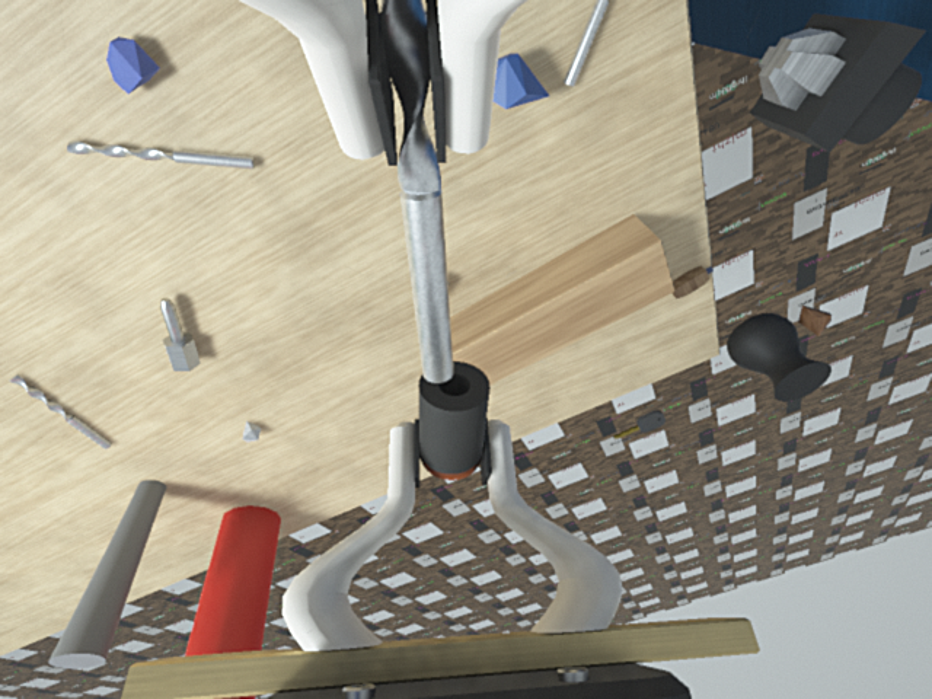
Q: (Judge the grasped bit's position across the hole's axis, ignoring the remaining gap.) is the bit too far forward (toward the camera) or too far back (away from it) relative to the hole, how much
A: too far forward, 3.7 mm
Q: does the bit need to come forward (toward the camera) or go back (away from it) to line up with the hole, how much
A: back, 3.7 mm
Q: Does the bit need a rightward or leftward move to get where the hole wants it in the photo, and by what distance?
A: Rightward, 3.4 mm
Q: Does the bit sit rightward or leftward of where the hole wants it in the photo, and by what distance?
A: Leftward, 3.4 mm
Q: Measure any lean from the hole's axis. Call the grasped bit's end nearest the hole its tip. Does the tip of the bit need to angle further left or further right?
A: Further left
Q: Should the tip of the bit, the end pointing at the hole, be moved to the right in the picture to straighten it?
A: No
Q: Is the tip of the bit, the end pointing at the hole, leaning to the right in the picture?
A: Yes
